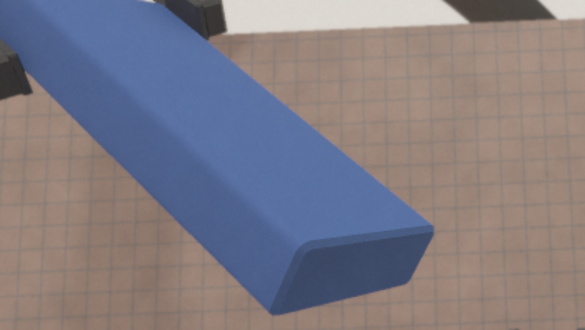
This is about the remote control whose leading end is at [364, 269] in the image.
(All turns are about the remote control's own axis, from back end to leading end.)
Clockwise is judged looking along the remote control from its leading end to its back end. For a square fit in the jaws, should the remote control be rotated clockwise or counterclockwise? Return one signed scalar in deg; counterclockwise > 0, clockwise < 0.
+28.0
